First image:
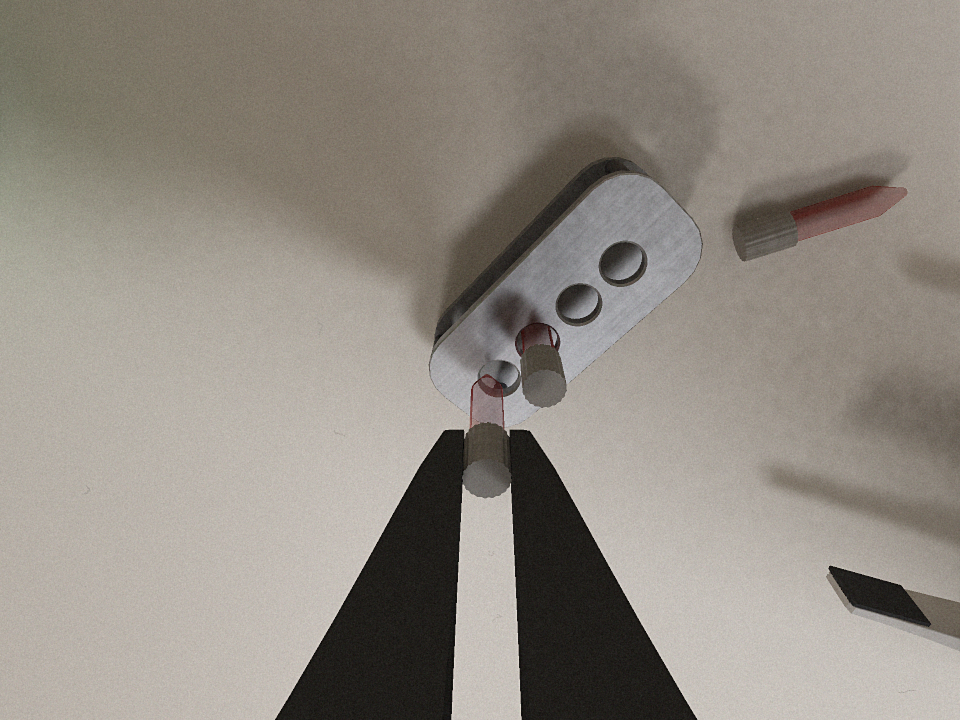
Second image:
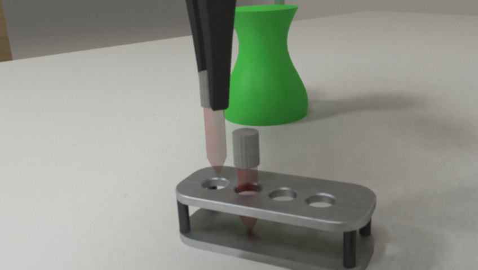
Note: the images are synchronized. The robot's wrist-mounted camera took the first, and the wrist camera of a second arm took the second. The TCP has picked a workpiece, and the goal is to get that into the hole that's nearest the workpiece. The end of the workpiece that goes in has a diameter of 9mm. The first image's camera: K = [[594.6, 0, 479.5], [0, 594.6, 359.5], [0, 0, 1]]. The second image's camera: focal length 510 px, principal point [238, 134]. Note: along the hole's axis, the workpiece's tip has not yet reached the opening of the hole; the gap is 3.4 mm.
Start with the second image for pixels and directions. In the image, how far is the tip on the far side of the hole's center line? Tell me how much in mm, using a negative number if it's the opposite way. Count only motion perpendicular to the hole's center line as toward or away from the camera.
4
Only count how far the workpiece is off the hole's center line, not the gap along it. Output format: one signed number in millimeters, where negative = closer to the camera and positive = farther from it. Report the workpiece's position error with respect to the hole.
4
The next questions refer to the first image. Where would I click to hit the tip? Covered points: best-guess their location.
[486, 377]
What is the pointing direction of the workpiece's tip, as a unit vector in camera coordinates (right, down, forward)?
[0.01, -0.47, 0.88]
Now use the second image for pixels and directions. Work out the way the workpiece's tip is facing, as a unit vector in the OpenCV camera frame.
[0.04, 0.95, 0.32]
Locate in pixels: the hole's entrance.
[215, 183]
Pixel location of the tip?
[217, 172]
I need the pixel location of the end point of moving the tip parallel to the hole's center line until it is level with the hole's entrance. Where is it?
[218, 179]
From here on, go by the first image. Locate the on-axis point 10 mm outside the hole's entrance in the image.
[499, 396]
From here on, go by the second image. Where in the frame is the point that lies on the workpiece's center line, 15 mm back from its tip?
[215, 141]
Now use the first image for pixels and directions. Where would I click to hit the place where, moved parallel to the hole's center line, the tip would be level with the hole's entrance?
[487, 371]
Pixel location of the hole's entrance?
[499, 378]
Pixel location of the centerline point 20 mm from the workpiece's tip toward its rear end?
[486, 414]
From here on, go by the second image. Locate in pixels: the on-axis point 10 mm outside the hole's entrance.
[213, 162]
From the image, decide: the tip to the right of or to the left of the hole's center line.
Right
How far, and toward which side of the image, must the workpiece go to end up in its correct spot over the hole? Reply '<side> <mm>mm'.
left 2mm
